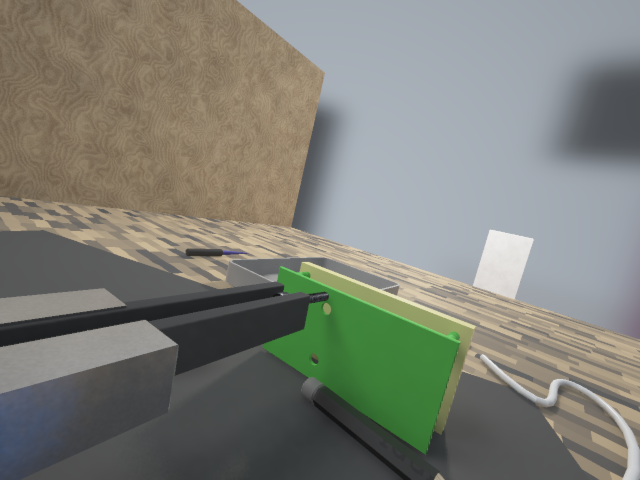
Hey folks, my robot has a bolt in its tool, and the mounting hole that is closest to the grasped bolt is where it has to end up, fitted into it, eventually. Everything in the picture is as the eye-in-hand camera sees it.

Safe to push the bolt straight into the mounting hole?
No. Shift the bolt 6.7 mm toward the bottom of the picture and 2.6 mm to the far side. Then guide it straight in.
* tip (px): [325, 296]
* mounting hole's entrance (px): [326, 308]
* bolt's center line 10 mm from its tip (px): [314, 297]
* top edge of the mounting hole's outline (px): [324, 303]
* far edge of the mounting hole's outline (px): [321, 310]
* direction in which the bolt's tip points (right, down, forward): [0.56, 0.07, 0.83]
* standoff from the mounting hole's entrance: 1.5 mm
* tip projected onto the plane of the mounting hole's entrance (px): [326, 295]
